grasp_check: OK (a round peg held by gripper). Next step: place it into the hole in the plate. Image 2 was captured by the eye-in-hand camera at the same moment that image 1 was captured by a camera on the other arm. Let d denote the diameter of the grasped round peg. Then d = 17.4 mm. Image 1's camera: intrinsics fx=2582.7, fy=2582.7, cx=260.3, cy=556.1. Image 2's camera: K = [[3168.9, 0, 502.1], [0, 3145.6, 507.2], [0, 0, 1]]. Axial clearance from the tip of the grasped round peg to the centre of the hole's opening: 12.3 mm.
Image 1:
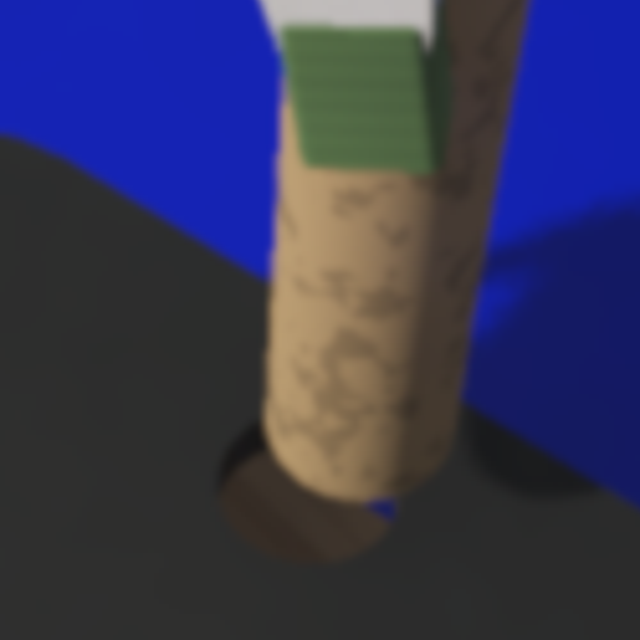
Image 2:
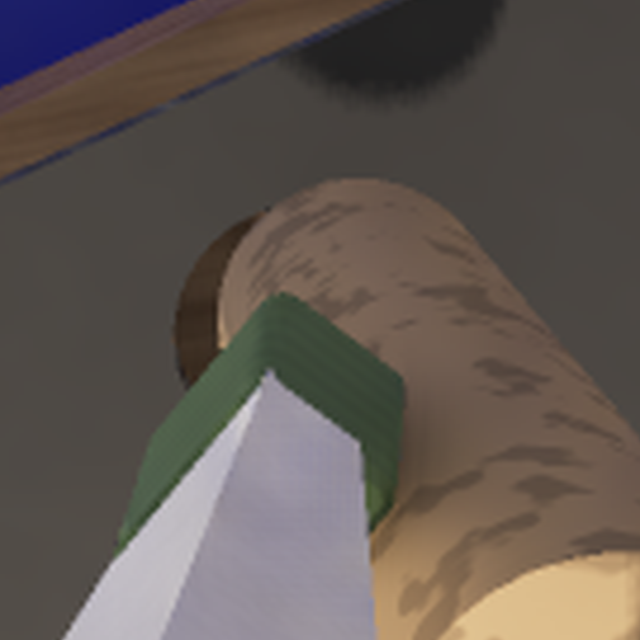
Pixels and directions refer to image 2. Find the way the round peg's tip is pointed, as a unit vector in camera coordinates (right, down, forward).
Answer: [-0.15, -0.26, 0.95]
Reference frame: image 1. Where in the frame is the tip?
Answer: [360, 418]
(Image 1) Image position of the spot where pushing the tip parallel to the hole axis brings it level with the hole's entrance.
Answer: [351, 491]
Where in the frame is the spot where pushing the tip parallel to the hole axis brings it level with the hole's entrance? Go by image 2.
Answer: [345, 286]
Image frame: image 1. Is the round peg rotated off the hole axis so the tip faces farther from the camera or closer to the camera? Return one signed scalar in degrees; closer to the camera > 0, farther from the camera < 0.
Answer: -3.6
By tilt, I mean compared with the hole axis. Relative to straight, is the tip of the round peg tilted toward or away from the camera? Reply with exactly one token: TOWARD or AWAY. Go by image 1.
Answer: AWAY
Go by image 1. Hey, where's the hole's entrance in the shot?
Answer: [308, 485]
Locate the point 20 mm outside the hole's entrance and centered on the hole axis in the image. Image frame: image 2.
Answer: [323, 389]
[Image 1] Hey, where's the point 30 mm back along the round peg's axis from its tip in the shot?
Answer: [382, 229]
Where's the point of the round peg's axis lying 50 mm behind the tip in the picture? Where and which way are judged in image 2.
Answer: [472, 521]
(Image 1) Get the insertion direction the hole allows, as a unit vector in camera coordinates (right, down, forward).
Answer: [-0.04, 0.52, 0.85]
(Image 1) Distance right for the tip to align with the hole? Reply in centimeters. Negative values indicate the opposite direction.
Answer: -0.4
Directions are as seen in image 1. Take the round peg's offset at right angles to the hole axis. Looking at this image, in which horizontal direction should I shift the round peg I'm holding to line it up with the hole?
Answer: To the left.
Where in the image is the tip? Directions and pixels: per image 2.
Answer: [357, 315]
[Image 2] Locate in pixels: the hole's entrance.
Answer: [308, 335]
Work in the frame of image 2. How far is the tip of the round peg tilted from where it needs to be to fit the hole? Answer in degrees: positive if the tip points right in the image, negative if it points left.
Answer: -2.7°
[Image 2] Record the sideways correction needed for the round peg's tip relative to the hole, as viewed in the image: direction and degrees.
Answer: Right, 2.7°
